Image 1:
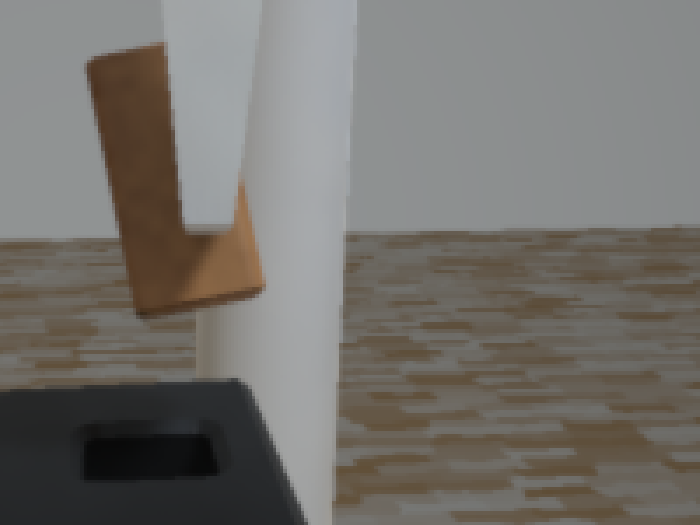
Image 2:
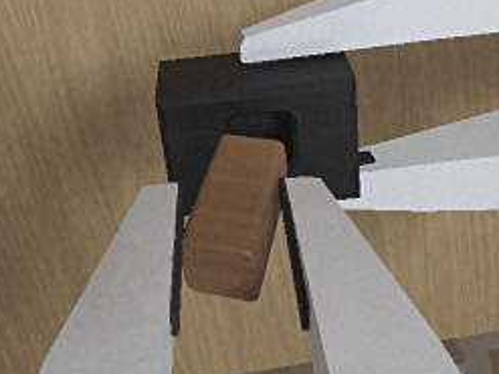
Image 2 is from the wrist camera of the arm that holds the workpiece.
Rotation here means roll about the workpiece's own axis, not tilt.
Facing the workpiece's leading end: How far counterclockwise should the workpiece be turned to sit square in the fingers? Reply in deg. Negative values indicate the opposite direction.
4

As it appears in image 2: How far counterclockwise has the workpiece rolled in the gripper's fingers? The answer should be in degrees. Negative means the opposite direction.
4

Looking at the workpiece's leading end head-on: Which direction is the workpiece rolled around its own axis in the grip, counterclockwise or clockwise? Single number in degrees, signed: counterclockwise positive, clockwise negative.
-4
